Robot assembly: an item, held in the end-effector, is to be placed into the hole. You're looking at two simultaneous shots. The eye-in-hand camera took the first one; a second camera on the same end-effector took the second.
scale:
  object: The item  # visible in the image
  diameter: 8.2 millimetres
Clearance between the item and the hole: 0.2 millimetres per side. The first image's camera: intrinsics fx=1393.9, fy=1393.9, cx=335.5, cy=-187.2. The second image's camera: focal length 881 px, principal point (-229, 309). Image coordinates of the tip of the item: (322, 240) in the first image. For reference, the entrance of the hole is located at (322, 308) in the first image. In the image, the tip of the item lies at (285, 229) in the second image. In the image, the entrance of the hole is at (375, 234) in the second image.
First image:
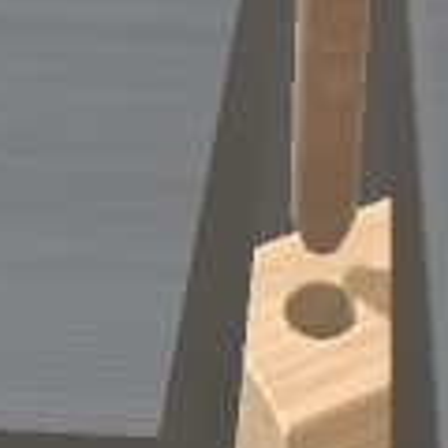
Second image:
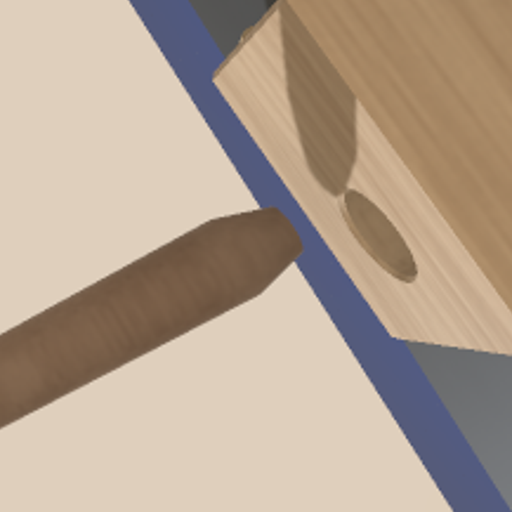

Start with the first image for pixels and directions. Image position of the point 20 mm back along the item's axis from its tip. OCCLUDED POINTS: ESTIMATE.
(328, 111)
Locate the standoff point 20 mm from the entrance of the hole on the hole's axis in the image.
(322, 180)
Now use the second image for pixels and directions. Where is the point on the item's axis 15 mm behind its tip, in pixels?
(133, 311)
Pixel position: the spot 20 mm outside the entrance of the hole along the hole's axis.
(152, 358)
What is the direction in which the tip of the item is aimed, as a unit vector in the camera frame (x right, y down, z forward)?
[0.83, -0.50, -0.24]
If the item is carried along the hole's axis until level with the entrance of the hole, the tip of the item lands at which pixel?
(325, 207)
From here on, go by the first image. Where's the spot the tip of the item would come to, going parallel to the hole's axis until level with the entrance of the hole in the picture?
(322, 262)
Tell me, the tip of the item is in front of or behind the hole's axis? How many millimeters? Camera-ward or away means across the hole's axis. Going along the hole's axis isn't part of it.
7 mm behind
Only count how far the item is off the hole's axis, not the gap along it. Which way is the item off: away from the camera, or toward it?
away
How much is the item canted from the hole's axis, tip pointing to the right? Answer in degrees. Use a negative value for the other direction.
-2
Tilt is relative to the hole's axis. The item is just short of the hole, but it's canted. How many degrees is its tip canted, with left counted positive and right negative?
+2°
